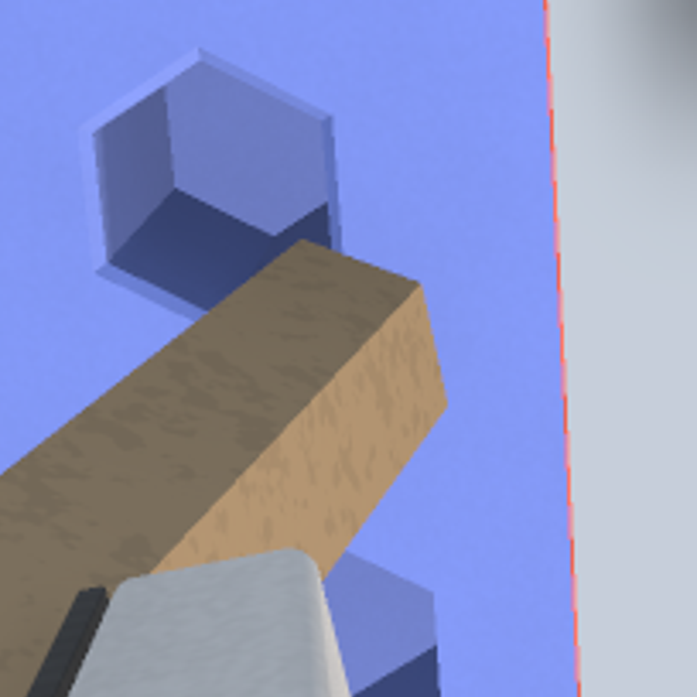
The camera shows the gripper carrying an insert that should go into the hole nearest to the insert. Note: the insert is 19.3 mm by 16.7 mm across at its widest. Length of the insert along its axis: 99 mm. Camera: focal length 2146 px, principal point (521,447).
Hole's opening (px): (211,194)
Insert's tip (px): (330,361)
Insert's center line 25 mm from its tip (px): (233,461)
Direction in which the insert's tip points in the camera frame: [0.17, -0.30, 0.94]
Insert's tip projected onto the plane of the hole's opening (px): (343,323)
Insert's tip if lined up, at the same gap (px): (188,223)
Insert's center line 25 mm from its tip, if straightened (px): (296,457)
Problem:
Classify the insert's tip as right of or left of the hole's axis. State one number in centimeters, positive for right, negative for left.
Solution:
1.04
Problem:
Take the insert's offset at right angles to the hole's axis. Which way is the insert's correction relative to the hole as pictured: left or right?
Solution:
Left
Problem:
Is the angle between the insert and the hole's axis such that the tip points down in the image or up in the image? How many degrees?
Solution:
1° up
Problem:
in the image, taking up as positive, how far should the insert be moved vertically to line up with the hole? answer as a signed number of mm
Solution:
+10.6 mm
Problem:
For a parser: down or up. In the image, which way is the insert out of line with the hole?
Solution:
down
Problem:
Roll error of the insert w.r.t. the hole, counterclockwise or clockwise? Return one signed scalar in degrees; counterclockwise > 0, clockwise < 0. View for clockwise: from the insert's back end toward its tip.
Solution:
9
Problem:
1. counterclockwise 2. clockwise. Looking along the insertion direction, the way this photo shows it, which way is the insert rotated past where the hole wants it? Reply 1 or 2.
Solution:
1
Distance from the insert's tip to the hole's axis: 1.48 cm
